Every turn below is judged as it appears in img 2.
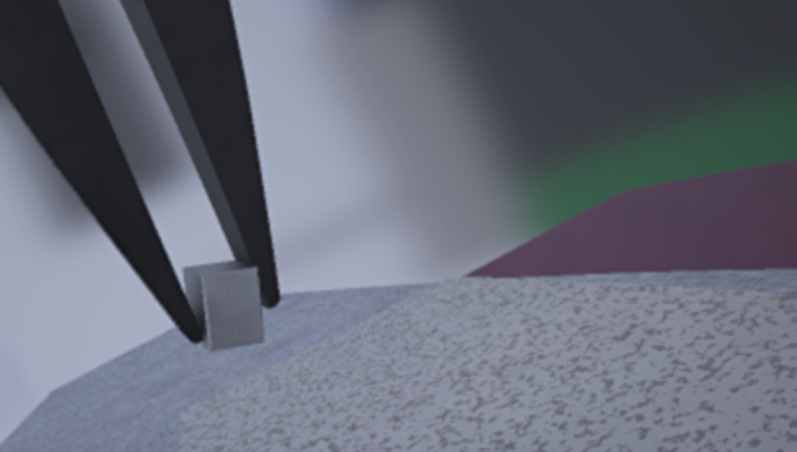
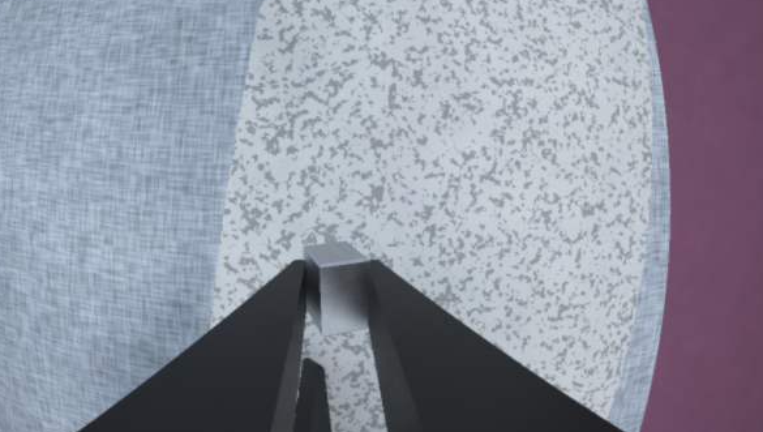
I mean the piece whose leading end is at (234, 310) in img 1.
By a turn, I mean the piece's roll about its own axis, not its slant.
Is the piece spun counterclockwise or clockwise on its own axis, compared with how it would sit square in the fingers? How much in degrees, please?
Counterclockwise, 17°
